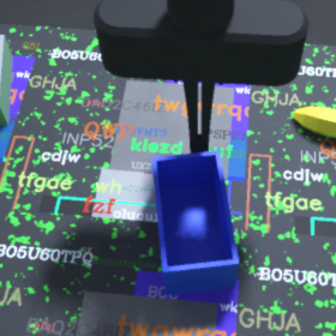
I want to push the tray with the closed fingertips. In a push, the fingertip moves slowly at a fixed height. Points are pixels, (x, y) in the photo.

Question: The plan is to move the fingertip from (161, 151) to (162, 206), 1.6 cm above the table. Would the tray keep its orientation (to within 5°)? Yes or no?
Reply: No
